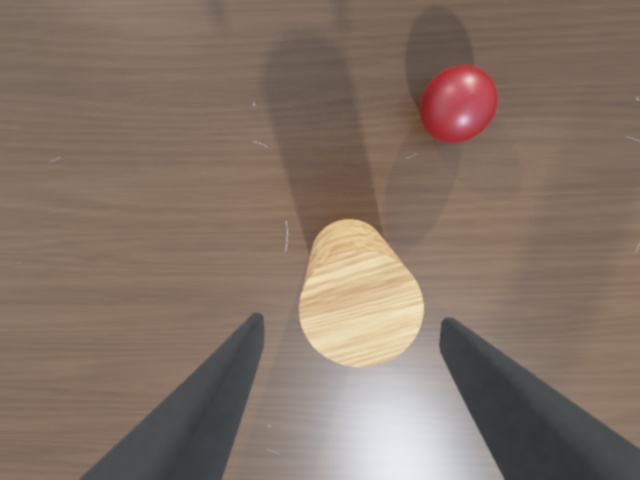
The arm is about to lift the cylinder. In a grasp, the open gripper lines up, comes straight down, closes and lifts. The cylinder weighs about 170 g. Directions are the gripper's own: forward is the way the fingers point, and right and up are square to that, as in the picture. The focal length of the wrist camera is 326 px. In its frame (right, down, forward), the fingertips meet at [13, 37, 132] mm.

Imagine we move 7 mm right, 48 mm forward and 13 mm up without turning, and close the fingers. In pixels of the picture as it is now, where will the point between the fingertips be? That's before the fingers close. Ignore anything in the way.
[359, 267]

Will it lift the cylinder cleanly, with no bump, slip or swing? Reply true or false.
true
